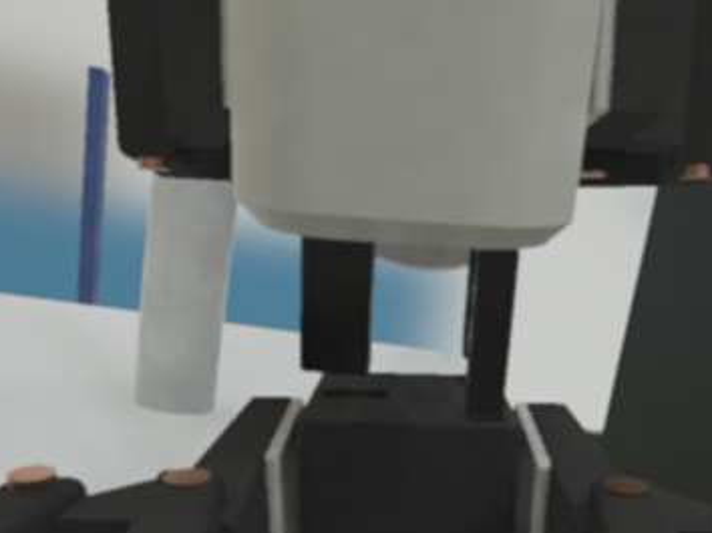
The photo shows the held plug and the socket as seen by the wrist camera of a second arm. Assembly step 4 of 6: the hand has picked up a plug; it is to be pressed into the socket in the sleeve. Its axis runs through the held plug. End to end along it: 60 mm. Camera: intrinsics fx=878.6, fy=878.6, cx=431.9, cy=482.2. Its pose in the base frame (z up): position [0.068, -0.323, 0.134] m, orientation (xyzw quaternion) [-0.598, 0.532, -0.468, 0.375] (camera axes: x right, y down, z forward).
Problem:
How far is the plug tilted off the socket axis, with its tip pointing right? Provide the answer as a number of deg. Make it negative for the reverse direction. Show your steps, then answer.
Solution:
Tip at [399, 374]
30 mm back along its center line: [414, 99]
If it were straight, that would be at [403, 99]
The difference has a component of 10.0 px right
At about 9.41 px/mm, that's 10.0 / 9.41 = 1.1 mm
Its rear end leans asin(1.1 / 30) = 2° that way, so its tip points left
Answer: -2

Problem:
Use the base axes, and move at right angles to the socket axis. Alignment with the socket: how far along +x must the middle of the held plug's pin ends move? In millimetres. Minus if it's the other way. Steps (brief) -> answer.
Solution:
Move right ≈ 1.4 mm, along [0.02, -0.99, 0.13]
Move to the far side ≈ 14.8 mm, along [1.00, 0.03, 0.02]
x: 1.4 × 0.02 + 14.8 × 1.0 = 14.8 mm
Answer: +14.8

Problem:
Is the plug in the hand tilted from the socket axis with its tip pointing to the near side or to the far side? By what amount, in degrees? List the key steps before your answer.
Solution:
Tip at [399, 374]
30 mm back along its center line: [414, 99]
If it were straight, that would be at [403, 99]
The difference has a component of 3.2 px to the near side
At about 1.01 px/mm, that's 3.2 / 1.01 = 3.2 mm
Its rear end leans asin(3.2 / 30) = 6° that way, so its tip points to the far side
Answer: Far side, 6 degrees

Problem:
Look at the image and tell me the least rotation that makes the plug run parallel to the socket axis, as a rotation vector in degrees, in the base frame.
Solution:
[-2, 6, -1]

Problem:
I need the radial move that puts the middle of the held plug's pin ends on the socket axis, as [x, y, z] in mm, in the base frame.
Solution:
[14.8, -1.0, 0.5]

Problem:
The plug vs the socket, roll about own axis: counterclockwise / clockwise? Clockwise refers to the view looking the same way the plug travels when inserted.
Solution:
Clockwise

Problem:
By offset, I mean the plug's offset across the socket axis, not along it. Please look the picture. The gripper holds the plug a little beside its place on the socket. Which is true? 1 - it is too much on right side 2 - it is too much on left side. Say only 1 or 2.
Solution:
2

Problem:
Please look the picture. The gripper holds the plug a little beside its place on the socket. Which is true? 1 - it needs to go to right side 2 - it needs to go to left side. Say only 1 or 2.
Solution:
1

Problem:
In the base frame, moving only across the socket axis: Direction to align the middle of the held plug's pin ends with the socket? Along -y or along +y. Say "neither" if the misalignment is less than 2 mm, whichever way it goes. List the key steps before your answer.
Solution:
Move right ≈ 1.4 mm, along [0.02, -0.99, 0.13]
Move to the far side ≈ 14.8 mm, along [1.00, 0.03, 0.02]
y: 1.4 × -0.99 + 14.8 × 0.03 = -0.9 mm
Answer: neither

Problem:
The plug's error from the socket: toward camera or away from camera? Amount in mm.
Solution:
Toward camera, 14.8 mm.

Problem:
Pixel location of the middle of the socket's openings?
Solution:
[409, 394]

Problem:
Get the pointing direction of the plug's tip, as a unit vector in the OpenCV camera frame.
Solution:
[-0.07, 0.91, 0.41]

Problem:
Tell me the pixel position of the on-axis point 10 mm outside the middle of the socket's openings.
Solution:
[411, 320]

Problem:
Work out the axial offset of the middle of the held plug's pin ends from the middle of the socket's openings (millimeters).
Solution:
5.6 mm

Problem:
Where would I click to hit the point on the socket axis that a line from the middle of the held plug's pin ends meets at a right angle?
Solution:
[410, 353]

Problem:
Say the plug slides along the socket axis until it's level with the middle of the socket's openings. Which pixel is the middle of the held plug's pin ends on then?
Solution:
[398, 420]
